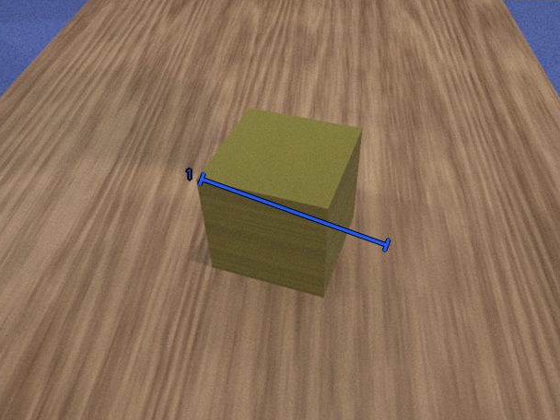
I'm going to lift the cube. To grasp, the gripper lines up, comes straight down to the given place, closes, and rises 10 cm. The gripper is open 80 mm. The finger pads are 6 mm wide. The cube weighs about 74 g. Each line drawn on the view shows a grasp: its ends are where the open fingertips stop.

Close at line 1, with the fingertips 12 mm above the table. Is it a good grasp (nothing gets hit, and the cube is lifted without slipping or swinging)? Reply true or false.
true
